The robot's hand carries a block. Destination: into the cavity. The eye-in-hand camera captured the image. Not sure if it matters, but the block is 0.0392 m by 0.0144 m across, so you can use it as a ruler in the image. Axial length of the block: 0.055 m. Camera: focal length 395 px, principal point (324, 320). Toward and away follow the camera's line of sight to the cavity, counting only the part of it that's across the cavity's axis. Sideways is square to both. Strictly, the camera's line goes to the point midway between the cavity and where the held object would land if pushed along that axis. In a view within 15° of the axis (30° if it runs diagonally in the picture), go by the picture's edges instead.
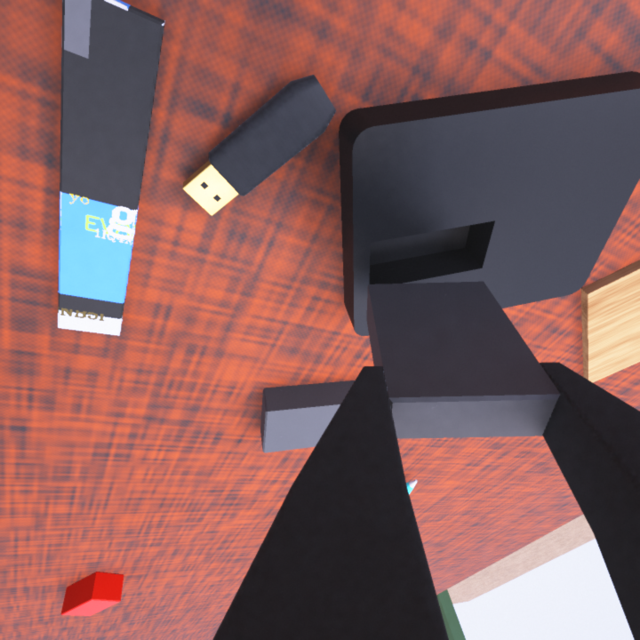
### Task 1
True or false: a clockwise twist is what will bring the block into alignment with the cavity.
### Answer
False
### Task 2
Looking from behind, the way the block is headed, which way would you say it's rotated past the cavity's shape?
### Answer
Clockwise.
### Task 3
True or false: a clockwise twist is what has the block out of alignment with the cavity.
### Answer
True
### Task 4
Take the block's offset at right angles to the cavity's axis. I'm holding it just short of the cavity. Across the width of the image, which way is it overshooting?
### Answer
To the left.
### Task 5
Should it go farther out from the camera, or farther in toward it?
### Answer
Farther in toward the camera, 3.3 mm.
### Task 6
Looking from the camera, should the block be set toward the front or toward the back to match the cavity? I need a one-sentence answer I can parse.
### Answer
It should be set toward the front.
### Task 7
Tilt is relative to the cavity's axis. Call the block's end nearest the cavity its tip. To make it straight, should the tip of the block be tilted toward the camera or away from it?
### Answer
The tip should be tilted 15° toward the camera.
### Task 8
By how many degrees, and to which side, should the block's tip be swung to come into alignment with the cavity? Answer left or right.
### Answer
5 degrees, left
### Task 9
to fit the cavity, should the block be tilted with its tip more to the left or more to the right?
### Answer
left
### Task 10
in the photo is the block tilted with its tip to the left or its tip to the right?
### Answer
right
